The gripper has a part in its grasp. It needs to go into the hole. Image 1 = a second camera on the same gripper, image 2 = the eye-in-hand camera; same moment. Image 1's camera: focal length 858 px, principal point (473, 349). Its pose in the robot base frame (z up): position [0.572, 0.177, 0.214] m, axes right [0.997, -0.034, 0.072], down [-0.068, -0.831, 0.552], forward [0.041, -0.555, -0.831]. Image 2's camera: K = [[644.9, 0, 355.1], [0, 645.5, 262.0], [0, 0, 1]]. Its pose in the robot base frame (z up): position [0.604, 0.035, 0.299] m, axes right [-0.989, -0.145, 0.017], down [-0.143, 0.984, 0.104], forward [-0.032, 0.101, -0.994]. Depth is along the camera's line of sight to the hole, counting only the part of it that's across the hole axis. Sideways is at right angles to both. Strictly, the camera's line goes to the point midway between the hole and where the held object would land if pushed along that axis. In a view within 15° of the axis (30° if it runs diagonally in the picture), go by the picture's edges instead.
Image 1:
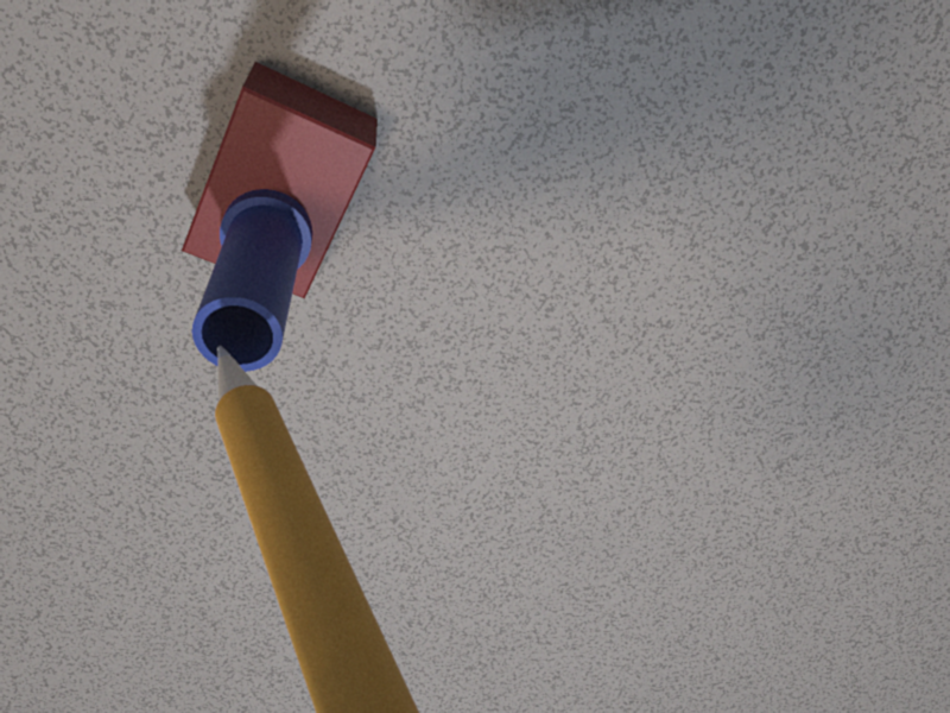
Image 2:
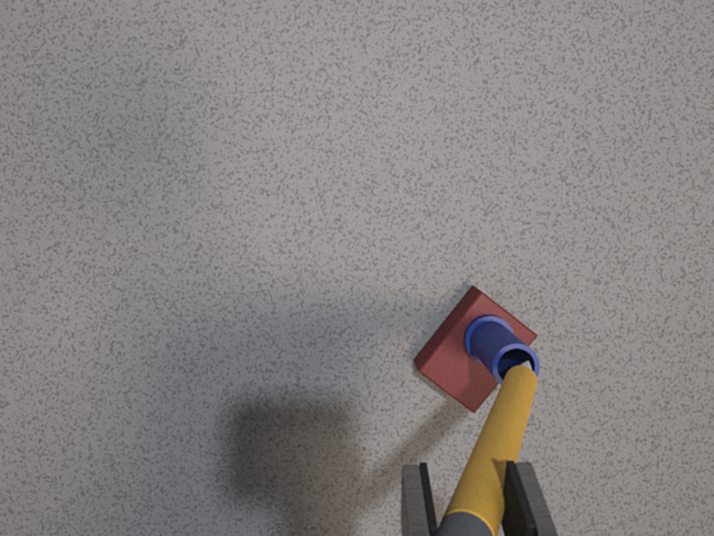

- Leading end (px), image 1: (220, 348)
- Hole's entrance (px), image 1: (237, 335)
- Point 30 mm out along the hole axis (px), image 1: (209, 431)
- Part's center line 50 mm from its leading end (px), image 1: (279, 494)
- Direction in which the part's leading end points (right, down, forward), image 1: [-0.41, -0.44, 0.80]
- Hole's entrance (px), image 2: (516, 366)
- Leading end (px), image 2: (527, 362)
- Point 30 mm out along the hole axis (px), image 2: (540, 391)
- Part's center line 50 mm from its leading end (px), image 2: (512, 404)
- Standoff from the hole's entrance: 0 mm
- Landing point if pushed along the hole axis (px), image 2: (527, 361)
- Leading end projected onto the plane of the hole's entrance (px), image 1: (220, 347)

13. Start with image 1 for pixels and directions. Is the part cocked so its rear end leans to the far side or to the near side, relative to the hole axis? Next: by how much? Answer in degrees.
Near side, 11.9°

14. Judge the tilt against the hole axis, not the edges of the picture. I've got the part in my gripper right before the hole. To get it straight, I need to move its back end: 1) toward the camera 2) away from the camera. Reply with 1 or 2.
2

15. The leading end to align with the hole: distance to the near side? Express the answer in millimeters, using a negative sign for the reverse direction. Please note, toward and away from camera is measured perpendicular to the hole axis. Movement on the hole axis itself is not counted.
+4

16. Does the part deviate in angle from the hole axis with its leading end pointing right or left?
Left

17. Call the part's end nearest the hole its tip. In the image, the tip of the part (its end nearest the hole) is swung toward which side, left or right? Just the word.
left

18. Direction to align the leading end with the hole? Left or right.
Right

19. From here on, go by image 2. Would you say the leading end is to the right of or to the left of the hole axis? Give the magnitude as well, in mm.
Right, 4 mm

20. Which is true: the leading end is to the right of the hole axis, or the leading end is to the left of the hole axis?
Right

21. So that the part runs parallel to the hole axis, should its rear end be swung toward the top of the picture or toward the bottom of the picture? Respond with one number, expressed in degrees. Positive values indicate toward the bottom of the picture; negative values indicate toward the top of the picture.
-0.5
